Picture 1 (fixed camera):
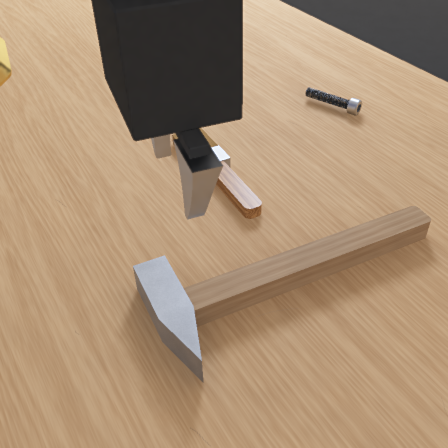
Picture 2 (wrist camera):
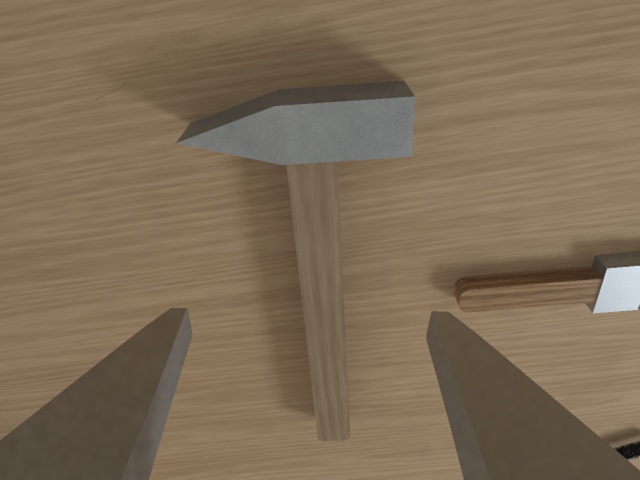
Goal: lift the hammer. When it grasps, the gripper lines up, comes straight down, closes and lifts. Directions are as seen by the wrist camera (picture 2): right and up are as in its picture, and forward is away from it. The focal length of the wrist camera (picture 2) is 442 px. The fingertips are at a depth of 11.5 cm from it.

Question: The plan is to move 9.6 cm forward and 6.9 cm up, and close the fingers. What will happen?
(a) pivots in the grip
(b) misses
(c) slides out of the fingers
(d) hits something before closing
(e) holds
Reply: d

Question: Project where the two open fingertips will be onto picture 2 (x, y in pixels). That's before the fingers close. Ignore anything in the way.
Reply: (250, 139) and (380, 142)

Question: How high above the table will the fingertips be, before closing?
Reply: 0.7 cm
